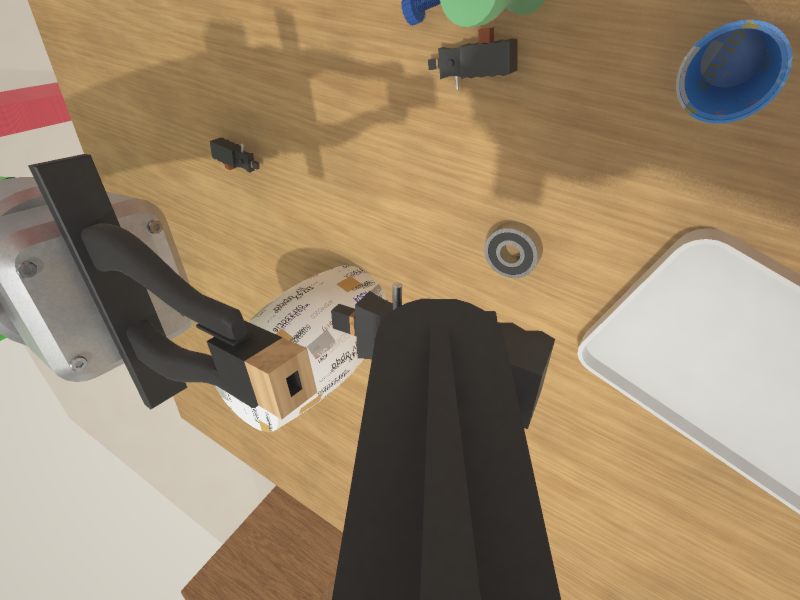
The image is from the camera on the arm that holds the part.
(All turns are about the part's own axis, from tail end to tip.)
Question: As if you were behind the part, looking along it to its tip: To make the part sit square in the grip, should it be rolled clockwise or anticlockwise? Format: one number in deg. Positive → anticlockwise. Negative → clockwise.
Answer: 6

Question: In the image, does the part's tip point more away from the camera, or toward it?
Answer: Away

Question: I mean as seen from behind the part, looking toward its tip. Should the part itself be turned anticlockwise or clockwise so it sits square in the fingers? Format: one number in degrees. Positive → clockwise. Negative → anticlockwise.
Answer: -6
